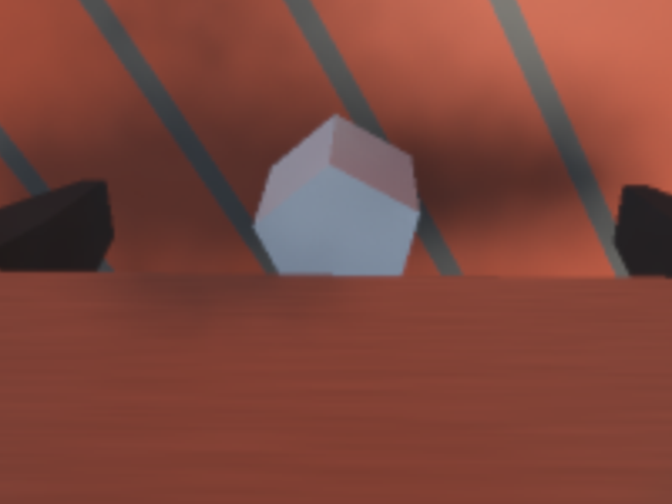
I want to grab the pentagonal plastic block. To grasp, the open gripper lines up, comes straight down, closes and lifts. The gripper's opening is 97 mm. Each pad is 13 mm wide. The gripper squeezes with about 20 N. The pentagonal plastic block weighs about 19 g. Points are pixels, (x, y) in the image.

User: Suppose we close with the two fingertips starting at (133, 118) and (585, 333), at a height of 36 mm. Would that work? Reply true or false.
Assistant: false
